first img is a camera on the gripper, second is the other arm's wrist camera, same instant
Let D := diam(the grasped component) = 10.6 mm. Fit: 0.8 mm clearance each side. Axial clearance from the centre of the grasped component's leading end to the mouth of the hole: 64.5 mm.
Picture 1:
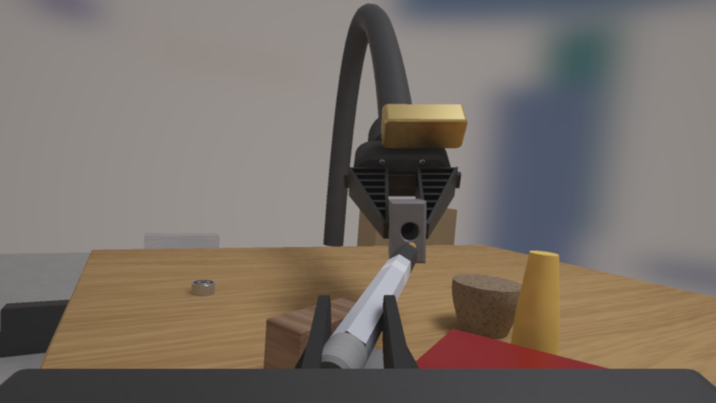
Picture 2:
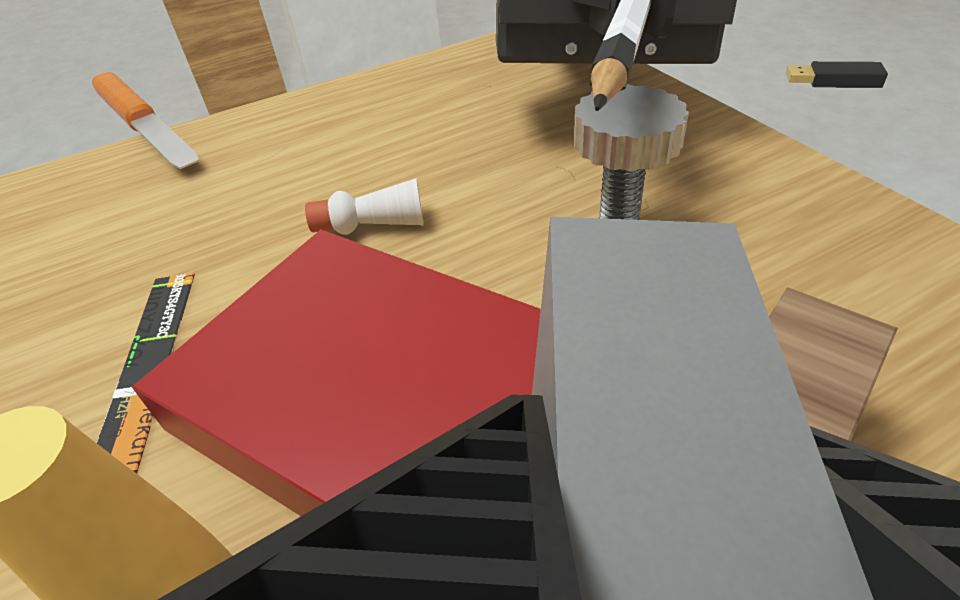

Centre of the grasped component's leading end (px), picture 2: (597,109)
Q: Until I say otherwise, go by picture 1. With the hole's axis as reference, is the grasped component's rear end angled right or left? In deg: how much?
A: 12.7° left
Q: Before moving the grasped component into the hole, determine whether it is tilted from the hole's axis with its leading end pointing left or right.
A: Right
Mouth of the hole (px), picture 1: (409,231)
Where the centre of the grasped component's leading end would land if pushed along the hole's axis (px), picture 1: (405,229)
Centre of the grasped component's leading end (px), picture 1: (414,242)
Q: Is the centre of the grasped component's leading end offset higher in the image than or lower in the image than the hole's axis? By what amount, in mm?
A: 1.2 mm higher
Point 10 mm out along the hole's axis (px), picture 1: (411,233)
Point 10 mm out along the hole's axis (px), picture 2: (603,272)
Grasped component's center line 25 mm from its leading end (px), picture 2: (610,72)
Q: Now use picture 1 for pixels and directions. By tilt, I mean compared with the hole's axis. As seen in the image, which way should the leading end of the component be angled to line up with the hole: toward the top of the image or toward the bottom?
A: bottom
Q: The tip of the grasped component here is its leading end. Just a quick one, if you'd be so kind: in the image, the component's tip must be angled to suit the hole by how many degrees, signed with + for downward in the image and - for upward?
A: +5.8°
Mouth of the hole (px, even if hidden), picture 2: (608,315)
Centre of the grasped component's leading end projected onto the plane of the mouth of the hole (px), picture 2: (626,311)
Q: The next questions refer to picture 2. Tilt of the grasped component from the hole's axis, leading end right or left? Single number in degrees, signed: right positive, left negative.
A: -10.9
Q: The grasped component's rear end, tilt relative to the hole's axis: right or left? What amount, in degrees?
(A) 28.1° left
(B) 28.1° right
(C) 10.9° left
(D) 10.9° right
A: D
